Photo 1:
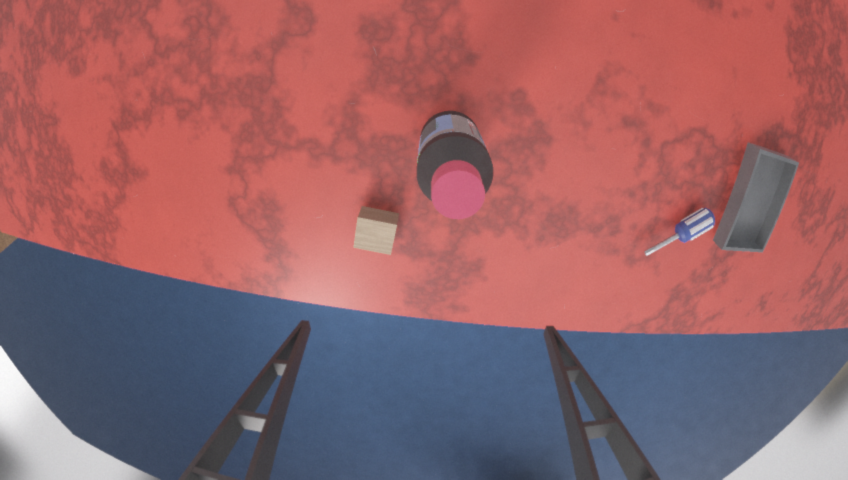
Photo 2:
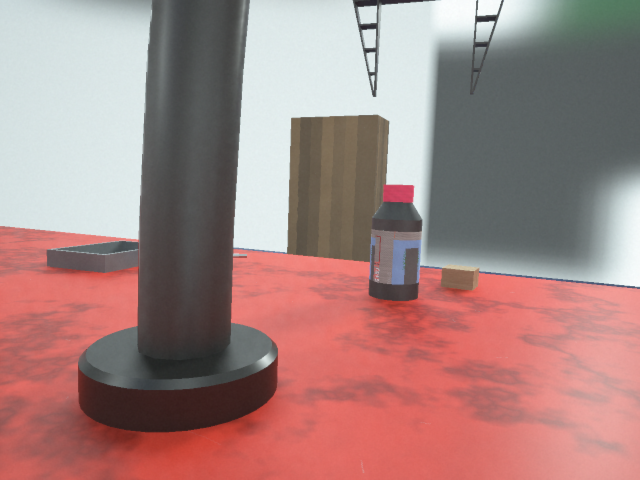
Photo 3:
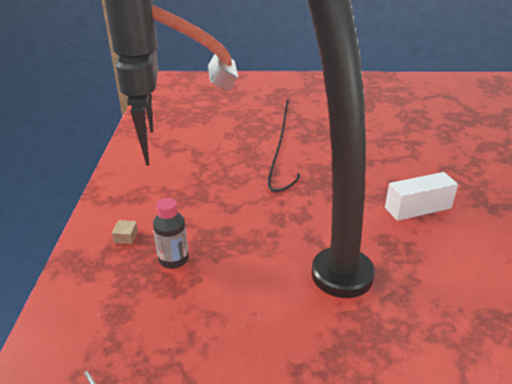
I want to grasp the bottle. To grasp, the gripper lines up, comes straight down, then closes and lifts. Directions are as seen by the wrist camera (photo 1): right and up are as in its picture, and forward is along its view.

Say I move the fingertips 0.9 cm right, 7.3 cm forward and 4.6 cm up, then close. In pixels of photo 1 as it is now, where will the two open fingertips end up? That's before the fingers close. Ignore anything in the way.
(364, 212) and (518, 215)

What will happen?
A finger catches its edge, and pushes it aside.
